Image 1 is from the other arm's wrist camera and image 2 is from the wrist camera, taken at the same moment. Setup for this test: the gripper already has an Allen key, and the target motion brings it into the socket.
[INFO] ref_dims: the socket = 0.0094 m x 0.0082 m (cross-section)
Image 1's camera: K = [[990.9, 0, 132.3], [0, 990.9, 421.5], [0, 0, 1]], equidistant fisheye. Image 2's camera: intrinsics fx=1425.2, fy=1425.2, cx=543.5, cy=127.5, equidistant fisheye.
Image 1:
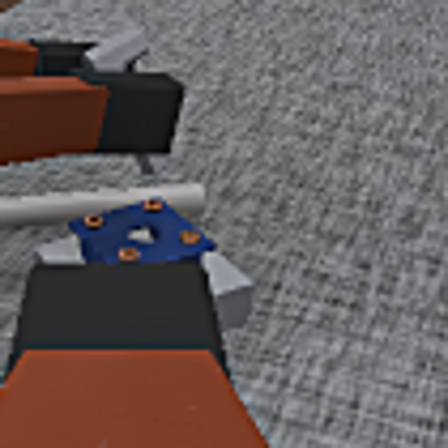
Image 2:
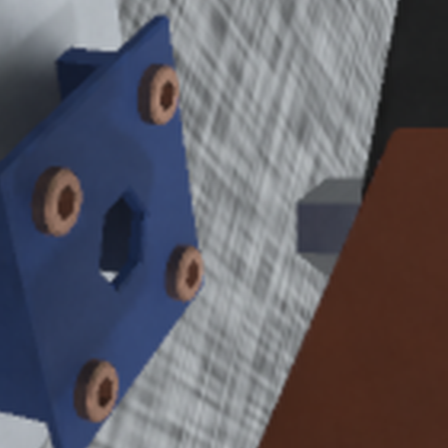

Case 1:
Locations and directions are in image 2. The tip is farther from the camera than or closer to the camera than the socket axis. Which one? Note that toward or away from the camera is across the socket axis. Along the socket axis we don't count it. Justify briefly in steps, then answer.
Image 2: tip at (321, 227), socket at (124, 240)
Image 1: tip at (156, 168), socket at (145, 232)
Let g be the gap along the axis, d the offset away from image 2's camera, and s the offset downward in image 2
s ≈ -4.0 mm
In image 2 it looks 17.2 mm out along the axis: 0.89 g + 0.46 d + 0.01 s = 17.2
In image 1 it looks 2.9 mm across the axis (right is positive): 1.0 d - 0.1 s = 2.9
Solving: g = 18.1 mm, d = 2.5 mm
So: farther

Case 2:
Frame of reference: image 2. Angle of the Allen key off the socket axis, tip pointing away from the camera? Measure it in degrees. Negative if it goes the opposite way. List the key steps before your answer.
If it were straight, the Allen key would be seen about 71° from end-on
It's seen about 45° from end-on
Its back end leans 71 - 45 = 26° closer to the camera, so its tip points farther from the camera
So: +26

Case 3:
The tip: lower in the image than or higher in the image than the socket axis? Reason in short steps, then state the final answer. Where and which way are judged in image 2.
Tip at (321, 227), socket at (124, 240)
Gap along the axis ≈ 18.1 mm
Pushed straight in, it lands at (142, 199)
Its miss has a component of 43.1 px up in the image
Scale that way ≈ 10.8 px/mm
Offset = 43.1 / 10.8 = 4.0 mm
So: higher
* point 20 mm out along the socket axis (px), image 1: (146, 168)
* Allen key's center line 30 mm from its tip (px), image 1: (109, 71)
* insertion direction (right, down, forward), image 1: [-0.01, 0.74, 0.67]
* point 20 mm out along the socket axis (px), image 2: (326, 273)
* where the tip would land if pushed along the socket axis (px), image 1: (155, 226)
